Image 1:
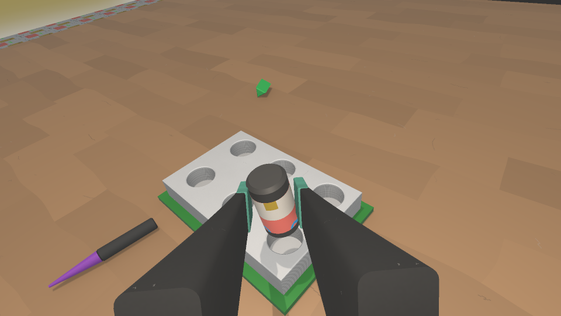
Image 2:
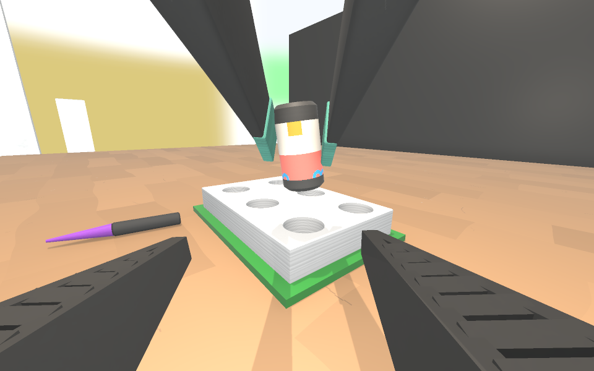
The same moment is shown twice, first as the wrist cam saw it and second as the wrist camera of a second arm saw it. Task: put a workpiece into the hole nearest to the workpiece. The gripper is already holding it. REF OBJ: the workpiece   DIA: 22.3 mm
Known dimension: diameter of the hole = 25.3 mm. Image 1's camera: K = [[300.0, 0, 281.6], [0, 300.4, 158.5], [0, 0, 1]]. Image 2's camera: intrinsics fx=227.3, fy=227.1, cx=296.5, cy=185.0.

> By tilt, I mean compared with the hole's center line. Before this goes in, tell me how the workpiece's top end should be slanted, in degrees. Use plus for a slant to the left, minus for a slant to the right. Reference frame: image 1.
-8°

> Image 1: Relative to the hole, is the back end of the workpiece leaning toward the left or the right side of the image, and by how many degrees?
Toward the left side, 8 degrees

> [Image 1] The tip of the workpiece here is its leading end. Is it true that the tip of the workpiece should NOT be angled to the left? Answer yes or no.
no

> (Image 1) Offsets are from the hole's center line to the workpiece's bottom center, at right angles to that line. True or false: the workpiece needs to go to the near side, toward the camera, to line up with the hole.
False

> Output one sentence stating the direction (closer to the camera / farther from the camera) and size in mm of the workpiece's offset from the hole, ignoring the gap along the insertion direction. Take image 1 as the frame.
The workpiece is 8.2 mm closer to the camera.

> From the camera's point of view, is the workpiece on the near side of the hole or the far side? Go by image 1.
The near side.
